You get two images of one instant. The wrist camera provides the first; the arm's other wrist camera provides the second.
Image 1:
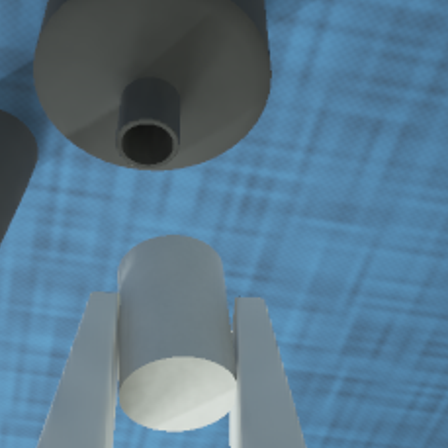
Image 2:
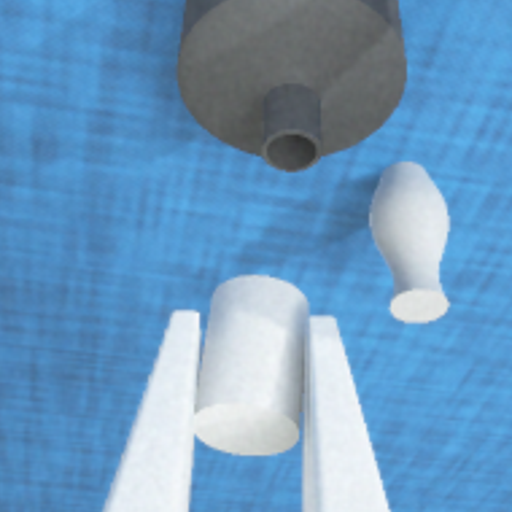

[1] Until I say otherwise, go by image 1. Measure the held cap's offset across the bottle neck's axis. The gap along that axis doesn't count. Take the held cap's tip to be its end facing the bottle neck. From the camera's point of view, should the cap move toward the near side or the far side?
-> Toward the far side.

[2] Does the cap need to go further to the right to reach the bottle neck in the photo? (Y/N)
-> N

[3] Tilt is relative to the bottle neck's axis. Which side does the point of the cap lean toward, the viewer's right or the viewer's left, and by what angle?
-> The viewer's left, 4°
